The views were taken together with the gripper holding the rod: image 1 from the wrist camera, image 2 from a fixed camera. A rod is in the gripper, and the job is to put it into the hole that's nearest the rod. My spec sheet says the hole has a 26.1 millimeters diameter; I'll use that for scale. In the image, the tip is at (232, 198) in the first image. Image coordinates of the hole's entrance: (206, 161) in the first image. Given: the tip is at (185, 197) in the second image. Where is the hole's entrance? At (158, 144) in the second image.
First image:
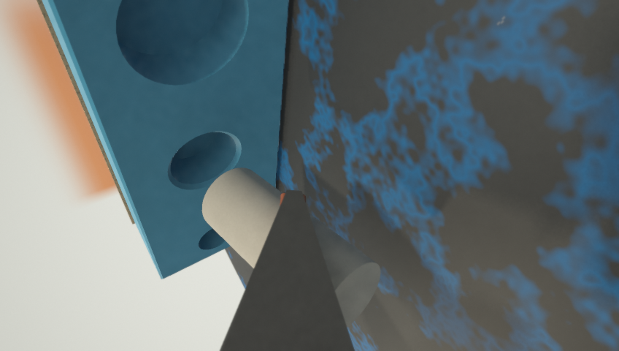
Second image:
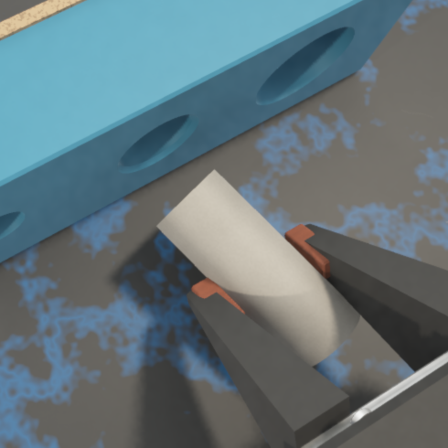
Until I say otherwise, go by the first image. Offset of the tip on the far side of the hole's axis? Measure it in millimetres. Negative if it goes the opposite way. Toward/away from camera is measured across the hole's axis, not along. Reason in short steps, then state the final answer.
The first image: tip at (232, 198), hole at (206, 161)
The second image: tip at (185, 197), hole at (158, 144)
Let g be the gap along the axis, d the offset away from the first image's camera, and s the offset to the right in the first image
s ≈ 0.9 mm
In the first image it looks 15.6 mm out along the axis: 0.79 g + 0.62 d = 15.6
In the second image it looks -2.1 mm across the axis (right is positive): -1.0 d - 0.06 s = -2.1
Solving: g = 18.1 mm, d = 2.0 mm
Answer: 2.0
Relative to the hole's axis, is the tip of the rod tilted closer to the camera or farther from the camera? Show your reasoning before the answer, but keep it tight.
If it were straight, the rod would be seen about 58° from end-on
It's seen about 47° from end-on
Its tail end leans 58 - 47 = 11° closer to the camera, so its tip points farther from the camera
Answer: farther
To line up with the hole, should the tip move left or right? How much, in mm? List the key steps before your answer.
Tip at (232, 198), hole at (206, 161)
Gap along the axis ≈ 18.3 mm
Pushed straight in, it lands at (210, 163)
Its miss has a component of 2.3 px right
Scale that way ≈ 2.72 px/mm
Offset = 2.3 / 2.72 = 0.8 mm
Answer: left, 0.8 mm
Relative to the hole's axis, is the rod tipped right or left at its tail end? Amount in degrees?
right, 12 degrees
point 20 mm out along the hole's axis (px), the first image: (230, 200)
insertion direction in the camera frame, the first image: [-0.55, -0.69, 0.48]
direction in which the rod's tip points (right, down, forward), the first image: [-0.67, -0.44, 0.59]
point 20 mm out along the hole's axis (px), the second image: (193, 198)
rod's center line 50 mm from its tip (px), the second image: (307, 320)
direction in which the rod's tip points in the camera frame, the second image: [-0.69, -0.71, 0.11]
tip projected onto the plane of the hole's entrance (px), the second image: (152, 149)
